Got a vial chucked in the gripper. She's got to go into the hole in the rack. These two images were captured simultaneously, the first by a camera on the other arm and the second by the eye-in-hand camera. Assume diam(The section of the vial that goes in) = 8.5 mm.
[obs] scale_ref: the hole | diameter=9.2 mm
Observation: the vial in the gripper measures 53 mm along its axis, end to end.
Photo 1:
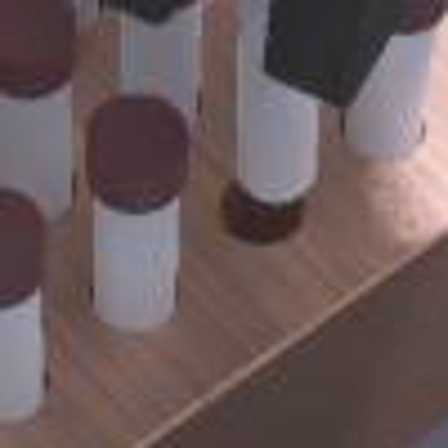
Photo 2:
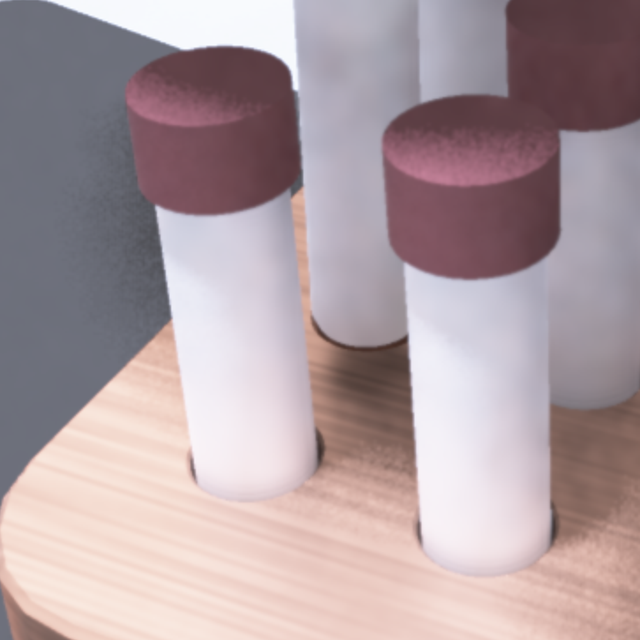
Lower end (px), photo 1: [275, 173]
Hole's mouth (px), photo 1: [261, 207]
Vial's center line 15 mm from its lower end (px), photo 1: [278, 91]
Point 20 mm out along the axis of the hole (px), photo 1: [270, 100]
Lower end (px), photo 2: [368, 315]
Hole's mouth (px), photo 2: [372, 312]
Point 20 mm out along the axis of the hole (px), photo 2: [355, 89]
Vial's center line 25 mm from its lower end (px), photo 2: [356, 20]
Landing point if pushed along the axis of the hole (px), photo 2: [370, 339]
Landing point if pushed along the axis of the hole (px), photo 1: [274, 185]
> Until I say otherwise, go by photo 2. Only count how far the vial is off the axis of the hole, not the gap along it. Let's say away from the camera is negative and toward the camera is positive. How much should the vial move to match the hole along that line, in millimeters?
-3.3 mm
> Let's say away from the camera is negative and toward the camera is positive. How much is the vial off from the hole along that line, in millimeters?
+3.3 mm
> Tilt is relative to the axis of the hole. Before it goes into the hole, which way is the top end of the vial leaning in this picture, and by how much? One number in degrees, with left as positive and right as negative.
-2°
